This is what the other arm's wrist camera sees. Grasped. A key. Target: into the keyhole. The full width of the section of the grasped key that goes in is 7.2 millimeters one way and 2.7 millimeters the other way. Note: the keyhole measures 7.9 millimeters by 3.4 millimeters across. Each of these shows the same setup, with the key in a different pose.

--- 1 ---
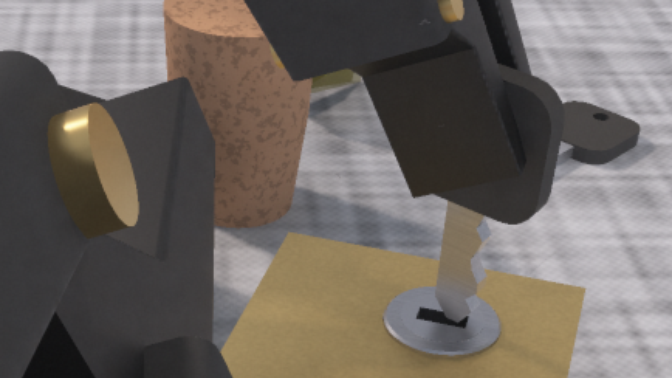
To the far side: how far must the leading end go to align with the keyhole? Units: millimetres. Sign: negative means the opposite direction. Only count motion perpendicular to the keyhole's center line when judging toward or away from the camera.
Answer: -1

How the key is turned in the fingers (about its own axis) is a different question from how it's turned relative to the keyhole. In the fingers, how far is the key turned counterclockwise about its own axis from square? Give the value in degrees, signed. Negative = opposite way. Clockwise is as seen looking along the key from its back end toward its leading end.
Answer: -21

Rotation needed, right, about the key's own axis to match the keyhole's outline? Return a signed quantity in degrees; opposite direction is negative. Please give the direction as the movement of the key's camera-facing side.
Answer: 21

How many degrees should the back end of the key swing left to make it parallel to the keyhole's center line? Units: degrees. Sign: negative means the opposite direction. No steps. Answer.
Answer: 0

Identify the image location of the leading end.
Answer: [456, 315]

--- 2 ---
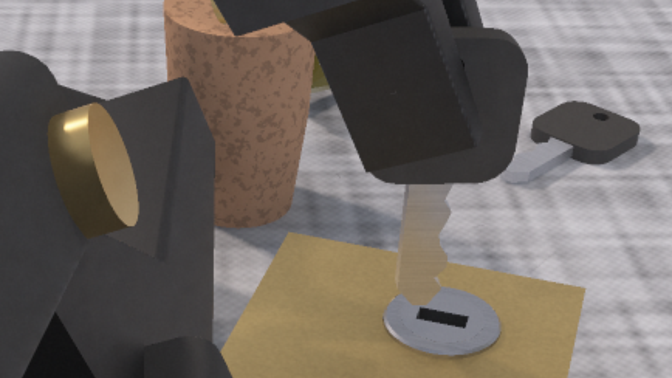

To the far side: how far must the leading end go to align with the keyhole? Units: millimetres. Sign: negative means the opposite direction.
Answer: 5

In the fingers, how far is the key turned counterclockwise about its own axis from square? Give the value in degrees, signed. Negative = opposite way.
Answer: 21

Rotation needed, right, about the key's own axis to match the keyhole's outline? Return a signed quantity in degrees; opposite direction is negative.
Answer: -21

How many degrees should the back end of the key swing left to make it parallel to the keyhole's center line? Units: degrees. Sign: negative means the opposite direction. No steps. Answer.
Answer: 0

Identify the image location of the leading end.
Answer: [417, 300]
